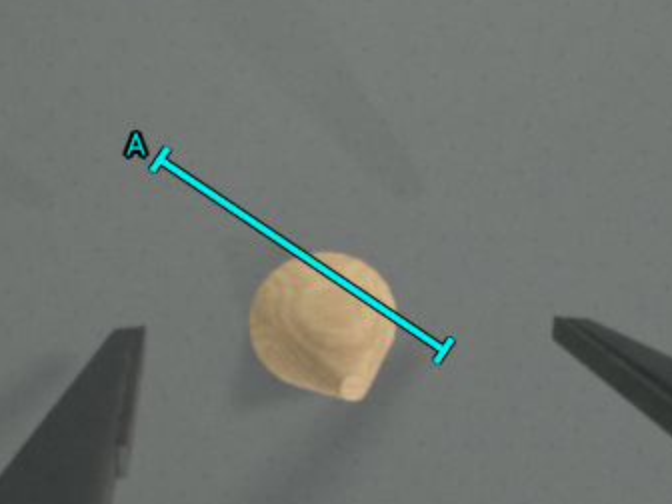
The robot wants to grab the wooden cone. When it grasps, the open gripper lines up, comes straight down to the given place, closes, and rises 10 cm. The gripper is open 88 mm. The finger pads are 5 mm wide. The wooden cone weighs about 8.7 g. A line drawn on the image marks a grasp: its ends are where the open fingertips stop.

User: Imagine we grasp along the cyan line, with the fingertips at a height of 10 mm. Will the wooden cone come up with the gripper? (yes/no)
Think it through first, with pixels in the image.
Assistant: Open fingertips: (159, 159) and (444, 350)
Way in: clear.
The fingers overlap it by 4 mm from their tips.
They only catch its edge, so the first finger pushes it aside.
Answer: no
